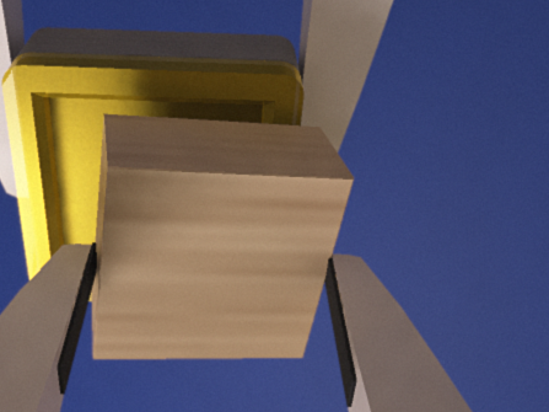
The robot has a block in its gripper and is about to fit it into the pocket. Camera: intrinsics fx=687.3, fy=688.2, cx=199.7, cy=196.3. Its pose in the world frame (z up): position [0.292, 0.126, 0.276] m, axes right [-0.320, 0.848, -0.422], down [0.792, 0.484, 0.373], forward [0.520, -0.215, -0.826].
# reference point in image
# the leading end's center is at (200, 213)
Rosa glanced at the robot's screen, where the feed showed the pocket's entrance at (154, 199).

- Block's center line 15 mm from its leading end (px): (211, 254)
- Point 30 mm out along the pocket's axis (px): (139, 285)
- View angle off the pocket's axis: 33°
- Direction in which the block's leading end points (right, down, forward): [-0.15, -0.52, 0.84]
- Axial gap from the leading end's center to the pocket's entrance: 0.69 cm
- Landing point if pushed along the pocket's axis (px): (201, 195)
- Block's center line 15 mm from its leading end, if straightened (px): (197, 255)
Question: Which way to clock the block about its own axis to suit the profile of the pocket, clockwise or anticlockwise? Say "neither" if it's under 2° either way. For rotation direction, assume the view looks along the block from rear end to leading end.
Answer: Anticlockwise
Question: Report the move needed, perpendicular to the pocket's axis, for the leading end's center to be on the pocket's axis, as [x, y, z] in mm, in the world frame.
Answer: [4.6, -8.9, 4.0]
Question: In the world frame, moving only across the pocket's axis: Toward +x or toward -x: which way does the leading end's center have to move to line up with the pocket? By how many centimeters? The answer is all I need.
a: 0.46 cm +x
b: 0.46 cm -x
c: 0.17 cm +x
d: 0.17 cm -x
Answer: a
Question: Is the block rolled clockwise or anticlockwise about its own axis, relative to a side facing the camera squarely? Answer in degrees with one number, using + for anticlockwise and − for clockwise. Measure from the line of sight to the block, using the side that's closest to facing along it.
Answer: -20
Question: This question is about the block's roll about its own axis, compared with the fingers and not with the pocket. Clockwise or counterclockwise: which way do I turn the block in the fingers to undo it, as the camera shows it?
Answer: counterclockwise
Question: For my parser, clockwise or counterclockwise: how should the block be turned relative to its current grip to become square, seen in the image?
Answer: counterclockwise
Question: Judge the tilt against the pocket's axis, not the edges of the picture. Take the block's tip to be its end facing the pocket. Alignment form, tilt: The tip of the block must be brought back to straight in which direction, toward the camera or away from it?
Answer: The tip must be brought back 2° toward the camera.
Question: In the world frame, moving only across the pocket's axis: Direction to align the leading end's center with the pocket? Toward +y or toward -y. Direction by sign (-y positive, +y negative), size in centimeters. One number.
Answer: +0.89
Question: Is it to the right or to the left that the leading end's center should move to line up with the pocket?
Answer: Left
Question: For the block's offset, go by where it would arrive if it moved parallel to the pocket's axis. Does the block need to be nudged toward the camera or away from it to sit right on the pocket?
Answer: Away from it
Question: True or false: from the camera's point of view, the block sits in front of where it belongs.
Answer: True
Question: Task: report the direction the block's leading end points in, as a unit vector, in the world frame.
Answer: [0.07, -0.56, -0.83]
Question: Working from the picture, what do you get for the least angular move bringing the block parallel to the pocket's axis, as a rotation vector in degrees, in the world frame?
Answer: [10, 4, -2]
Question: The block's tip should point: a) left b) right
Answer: b
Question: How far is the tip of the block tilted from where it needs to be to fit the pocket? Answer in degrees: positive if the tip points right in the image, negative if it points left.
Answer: -10°
